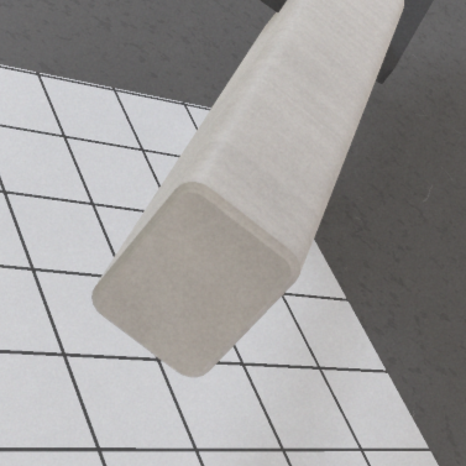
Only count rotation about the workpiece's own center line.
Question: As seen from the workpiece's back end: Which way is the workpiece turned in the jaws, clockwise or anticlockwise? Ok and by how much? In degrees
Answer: 4 degrees anticlockwise

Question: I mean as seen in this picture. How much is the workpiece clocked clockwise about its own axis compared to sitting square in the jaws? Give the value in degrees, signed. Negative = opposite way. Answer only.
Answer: 4
